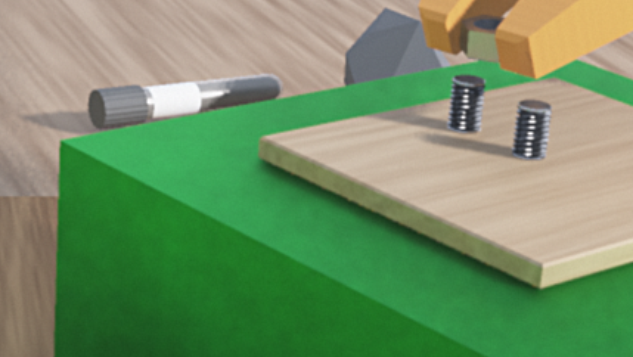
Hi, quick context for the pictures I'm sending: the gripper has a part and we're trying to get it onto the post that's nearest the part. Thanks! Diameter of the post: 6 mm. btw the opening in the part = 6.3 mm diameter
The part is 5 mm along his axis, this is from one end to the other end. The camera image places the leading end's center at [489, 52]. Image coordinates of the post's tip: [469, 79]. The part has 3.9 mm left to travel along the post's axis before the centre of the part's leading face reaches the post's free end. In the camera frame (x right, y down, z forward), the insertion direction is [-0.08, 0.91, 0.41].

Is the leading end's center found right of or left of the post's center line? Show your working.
Leading end at [489, 52], post at [469, 79]
Gap along the axis ≈ 3.9 mm
Pushed straight on, it lands at [487, 74]
Its miss has a component of 17.3 px right
Scale that way ≈ 5.77 px/mm
Offset = 17.3 / 5.77 = 3.0 mm
Answer: right

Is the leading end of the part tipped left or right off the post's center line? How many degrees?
2 deg right

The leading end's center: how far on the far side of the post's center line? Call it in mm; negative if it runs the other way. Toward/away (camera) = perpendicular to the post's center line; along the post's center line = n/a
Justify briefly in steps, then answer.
Leading end at [489, 52], post at [469, 79]
Gap along the axis ≈ 3.9 mm
Pushed straight on, it lands at [487, 74]
Its miss has a component of 6.6 px away from the camera
Scale that way ≈ 1.66 px/mm
Offset = 6.6 / 1.66 = 4.0 mm
Answer: 4.0

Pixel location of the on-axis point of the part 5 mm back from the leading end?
[491, 25]

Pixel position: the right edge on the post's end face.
[486, 81]

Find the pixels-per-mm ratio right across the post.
5.8

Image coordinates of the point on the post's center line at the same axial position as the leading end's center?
[471, 57]

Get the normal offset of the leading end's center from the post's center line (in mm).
5.0

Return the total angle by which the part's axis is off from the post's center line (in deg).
4
